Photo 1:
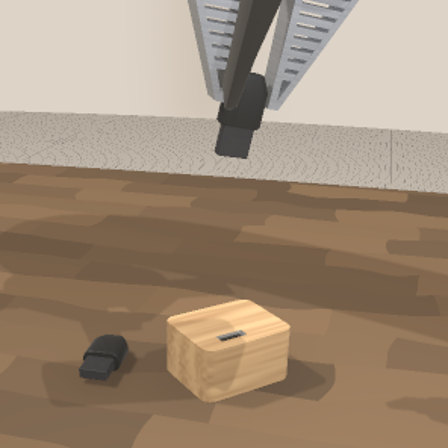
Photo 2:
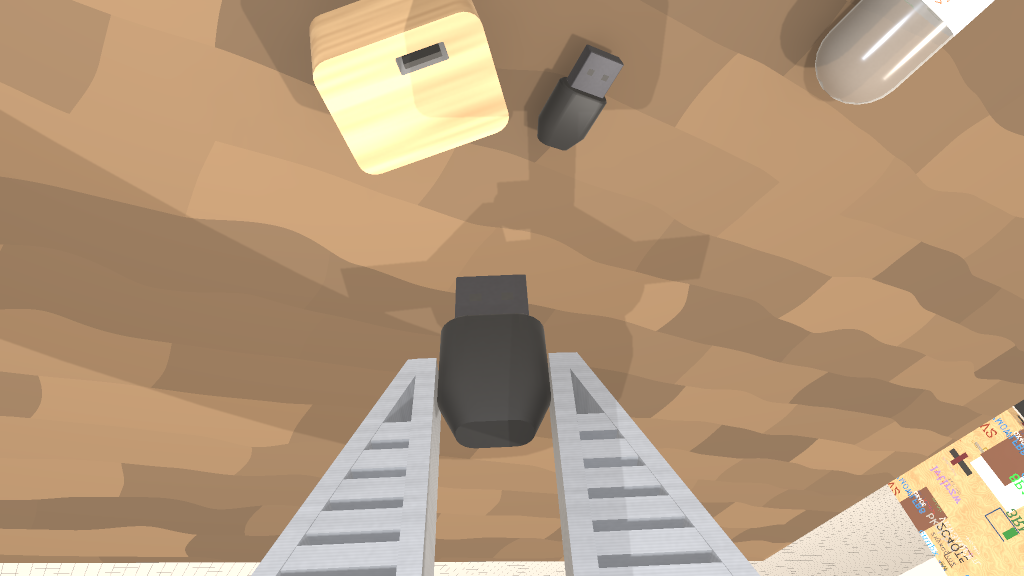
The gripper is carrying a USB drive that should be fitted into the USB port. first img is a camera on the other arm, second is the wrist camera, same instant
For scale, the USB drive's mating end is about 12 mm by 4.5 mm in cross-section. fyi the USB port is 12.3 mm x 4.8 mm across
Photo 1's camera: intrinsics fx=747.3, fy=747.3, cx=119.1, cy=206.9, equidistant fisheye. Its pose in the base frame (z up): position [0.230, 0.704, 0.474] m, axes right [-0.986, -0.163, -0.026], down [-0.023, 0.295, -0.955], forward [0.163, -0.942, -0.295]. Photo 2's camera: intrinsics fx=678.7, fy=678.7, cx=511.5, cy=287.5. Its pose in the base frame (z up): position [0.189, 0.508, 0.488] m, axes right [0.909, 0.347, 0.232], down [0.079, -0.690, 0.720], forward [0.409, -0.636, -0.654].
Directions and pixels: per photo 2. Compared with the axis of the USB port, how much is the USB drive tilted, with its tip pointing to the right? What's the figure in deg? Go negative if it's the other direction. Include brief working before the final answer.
Tip at (491, 284)
30 mm back along its center line: (494, 423)
If it were straight, that would be at (535, 432)
The difference has a component of 35.8 px to the left
At about 7.0 px/mm, that's 35.8 / 7.0 = 5.1 mm
Its rear end leans asin(5.1 / 30) = 10° that way, so its tip points to the right
=> 10

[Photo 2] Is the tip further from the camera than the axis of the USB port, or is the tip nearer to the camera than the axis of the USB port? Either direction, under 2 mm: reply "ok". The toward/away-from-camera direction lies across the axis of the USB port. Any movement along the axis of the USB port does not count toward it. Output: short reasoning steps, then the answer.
Photo 2: tip at (491, 284), USB port at (422, 58)
Photo 1: tip at (230, 155), USB port at (231, 335)
Let g be the gap along the axis, d the offset away from photo 2's camera, and s the offset to the right in photo 2
s ≈ 0.5 mm
In photo 2 it looks 38.7 mm out along the axis: 0.49 g + 0.87 d = 38.7
In photo 1 it looks 66.5 mm out along the axis: 0.89 g + 0.39 d - 0.23 s = 66.5
Solving: g = 73.5 mm, d = 3.1 mm
=> Further

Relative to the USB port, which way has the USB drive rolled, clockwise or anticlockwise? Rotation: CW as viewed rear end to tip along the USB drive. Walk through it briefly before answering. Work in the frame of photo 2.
Across its tip, its midline runs from (456, 285) to (525, 283)
Matched to the USB port, that would run from (458, 292) to (524, 277)
So it's rolled about 14° clockwise
=> Clockwise

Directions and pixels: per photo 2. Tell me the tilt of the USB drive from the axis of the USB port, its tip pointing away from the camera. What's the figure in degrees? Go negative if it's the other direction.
8
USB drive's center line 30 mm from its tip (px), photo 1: (249, 78)
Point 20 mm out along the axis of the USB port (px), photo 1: (233, 290)
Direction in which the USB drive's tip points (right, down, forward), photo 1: [-0.19, 0.91, 0.36]
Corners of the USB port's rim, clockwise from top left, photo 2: (394, 58), (443, 41), (449, 58), (401, 75)
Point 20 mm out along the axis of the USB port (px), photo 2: (435, 103)
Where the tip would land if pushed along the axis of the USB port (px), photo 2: (427, 70)
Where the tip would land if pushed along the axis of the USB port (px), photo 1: (226, 332)
